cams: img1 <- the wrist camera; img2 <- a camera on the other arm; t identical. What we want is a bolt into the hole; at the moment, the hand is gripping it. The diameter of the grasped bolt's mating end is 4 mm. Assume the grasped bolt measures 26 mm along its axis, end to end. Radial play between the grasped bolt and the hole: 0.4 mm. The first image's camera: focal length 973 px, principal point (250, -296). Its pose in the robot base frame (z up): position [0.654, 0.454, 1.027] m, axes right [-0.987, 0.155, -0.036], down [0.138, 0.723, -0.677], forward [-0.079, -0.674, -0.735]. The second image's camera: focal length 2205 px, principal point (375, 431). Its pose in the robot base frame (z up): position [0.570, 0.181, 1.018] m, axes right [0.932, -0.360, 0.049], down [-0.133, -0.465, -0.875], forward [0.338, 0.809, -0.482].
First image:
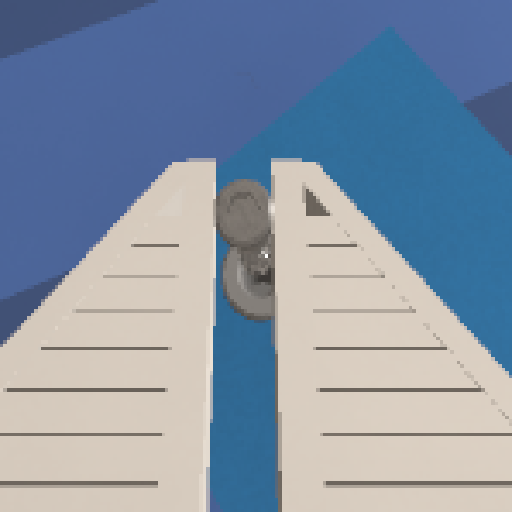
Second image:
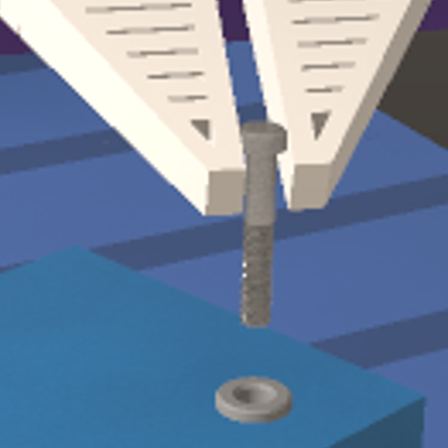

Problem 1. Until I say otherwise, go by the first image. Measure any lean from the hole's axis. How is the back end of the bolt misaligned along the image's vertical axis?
Tilted down
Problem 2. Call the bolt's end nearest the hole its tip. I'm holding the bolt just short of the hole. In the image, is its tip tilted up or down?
Up
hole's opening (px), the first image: (259, 273)
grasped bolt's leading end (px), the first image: (257, 258)
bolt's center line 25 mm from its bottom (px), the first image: (243, 213)
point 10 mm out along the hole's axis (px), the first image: (256, 252)
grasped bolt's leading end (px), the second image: (255, 322)
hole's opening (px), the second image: (254, 393)
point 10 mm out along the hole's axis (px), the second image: (256, 324)
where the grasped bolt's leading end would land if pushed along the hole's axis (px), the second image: (253, 391)
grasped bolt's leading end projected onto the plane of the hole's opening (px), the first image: (259, 278)
